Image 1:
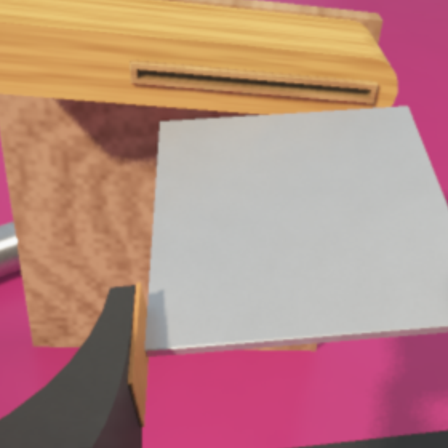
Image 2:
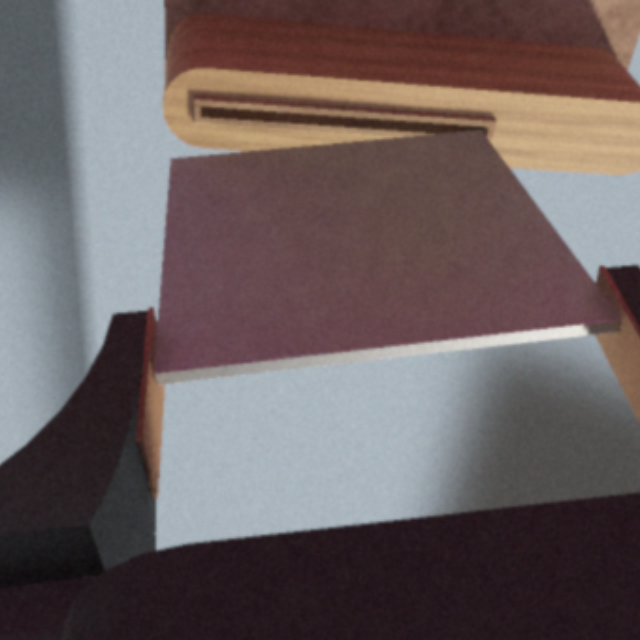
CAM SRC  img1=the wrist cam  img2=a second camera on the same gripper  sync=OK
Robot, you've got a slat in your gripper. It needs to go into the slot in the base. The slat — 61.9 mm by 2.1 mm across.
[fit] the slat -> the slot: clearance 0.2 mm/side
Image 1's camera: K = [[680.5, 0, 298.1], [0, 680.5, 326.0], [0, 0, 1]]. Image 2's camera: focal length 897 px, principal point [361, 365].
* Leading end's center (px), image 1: [285, 117]
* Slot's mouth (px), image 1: [257, 84]
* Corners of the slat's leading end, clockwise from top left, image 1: [162, 121], [405, 105], [404, 113], [163, 128]
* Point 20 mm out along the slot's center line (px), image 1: [263, 115]
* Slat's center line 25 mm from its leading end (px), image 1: [294, 176]
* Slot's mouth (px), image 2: [348, 122]
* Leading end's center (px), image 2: [328, 148]
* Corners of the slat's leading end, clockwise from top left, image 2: [173, 157], [478, 129], [477, 139], [175, 167]
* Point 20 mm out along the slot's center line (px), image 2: [359, 167]
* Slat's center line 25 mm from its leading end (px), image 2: [345, 199]
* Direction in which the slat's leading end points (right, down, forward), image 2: [-0.15, -0.56, 0.82]
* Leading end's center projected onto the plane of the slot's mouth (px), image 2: [321, 113]
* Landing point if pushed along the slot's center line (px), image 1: [278, 92]

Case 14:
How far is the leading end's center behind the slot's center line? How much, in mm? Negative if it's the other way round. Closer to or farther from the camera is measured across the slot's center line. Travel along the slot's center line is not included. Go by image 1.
3.5

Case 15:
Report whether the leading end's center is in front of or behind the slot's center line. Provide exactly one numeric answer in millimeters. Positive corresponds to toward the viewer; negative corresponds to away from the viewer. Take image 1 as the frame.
-3.5

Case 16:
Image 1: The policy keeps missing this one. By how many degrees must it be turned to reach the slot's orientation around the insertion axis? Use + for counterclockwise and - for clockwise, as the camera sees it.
-9°

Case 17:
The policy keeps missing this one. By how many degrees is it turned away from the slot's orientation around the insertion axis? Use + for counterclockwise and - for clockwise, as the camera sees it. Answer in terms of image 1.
9°

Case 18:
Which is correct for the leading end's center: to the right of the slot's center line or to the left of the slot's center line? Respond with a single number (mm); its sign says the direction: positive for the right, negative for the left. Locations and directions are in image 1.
5.1

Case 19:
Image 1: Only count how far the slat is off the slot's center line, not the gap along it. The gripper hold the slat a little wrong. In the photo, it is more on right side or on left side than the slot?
Right side

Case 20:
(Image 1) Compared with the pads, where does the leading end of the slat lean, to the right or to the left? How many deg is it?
1° right

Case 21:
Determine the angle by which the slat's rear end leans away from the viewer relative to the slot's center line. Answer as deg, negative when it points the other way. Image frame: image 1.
6

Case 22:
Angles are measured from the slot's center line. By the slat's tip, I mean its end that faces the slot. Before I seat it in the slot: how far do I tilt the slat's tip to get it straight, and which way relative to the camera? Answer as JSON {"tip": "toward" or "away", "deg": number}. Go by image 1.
{"tip": "away", "deg": 6}

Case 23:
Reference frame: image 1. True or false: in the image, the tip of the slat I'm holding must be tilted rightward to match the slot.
False

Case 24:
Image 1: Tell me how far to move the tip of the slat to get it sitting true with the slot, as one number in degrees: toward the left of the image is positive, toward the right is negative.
3°

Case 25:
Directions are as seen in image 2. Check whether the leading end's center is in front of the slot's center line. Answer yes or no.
Yes
